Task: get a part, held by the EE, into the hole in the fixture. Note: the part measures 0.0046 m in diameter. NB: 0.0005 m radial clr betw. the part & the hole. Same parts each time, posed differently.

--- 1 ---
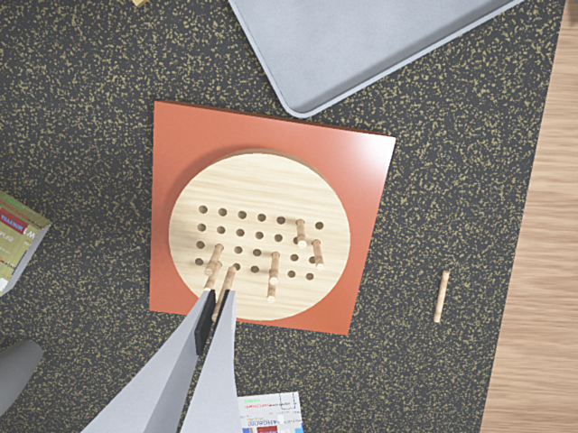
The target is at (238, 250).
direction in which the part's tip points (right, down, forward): [0.00, -0.33, 0.94]

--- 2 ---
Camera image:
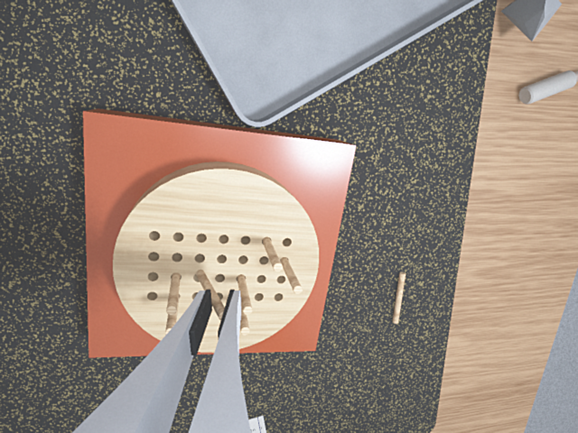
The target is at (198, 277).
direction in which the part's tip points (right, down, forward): [-0.44, -0.29, 0.85]

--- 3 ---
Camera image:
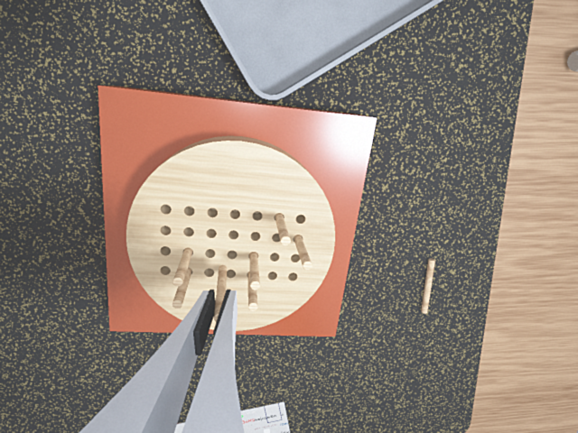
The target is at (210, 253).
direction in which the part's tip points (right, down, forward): [-0.13, -0.36, 0.92]

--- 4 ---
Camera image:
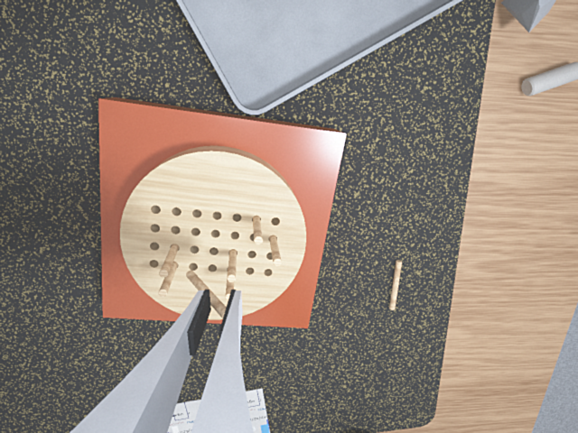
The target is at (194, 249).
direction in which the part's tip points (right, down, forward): [-0.58, -0.29, 0.77]

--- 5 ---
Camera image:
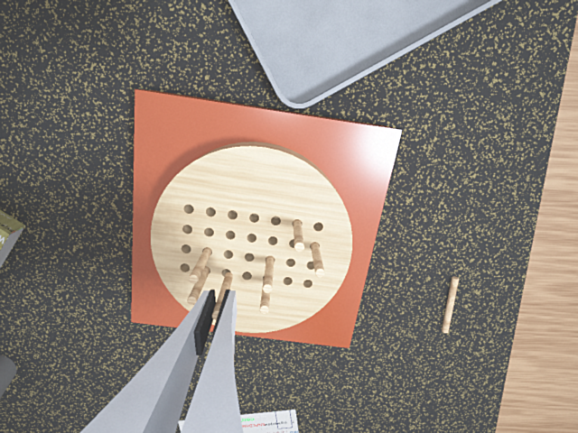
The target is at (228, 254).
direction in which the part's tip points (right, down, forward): [-0.05, -0.23, 0.97]

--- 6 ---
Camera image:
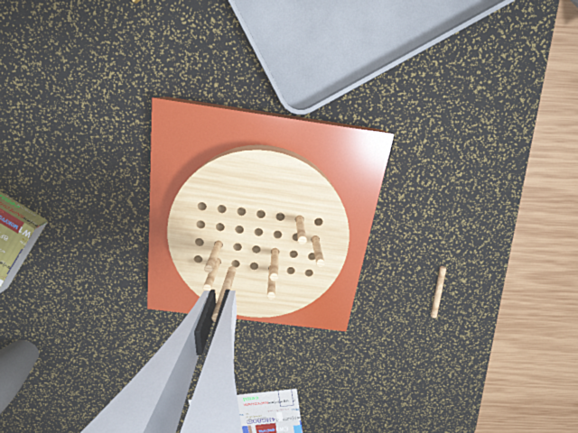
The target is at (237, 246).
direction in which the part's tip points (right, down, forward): [0.00, -0.33, 0.94]

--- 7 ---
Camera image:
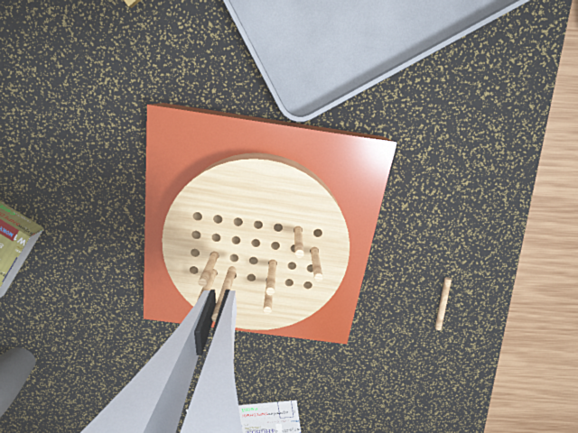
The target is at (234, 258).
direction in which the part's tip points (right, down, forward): [0.00, -0.33, 0.94]
